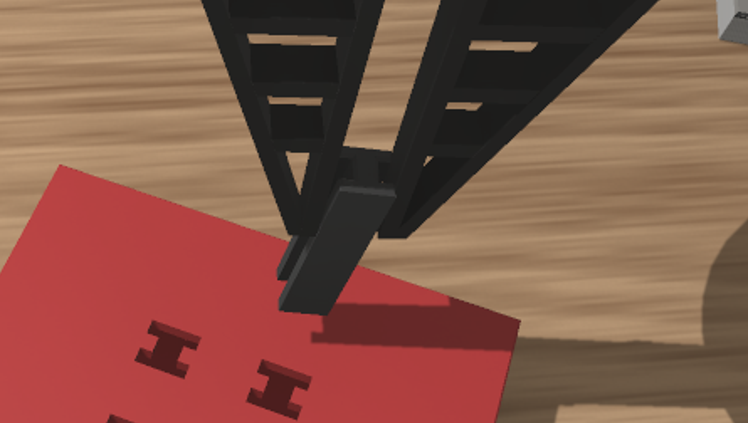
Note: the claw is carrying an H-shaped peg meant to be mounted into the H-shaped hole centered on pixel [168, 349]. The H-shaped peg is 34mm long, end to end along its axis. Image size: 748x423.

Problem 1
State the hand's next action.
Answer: Swing the H-shaped peg's top 5° left, pivoting on its tip. Twist it 20° clockwise, as seen from its top. Move the H-shaped peg 19 mm left and 11 mm towards the camera. Then slide it straight in.

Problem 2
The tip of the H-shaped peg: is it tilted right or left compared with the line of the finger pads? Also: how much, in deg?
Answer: 7° left

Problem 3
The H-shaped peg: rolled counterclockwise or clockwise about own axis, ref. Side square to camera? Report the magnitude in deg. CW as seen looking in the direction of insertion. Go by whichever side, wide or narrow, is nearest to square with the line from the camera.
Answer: 26° counterclockwise
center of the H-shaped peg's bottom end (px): [300, 294]
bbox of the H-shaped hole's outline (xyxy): [136, 320, 199, 378]
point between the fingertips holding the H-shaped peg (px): [345, 222]
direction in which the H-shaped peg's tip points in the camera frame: [-0.12, 0.50, 0.86]
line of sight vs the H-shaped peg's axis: 36°
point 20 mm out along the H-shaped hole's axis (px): [180, 282]
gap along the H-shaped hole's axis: 9 mm
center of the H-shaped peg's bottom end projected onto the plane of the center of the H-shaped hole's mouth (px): [290, 323]
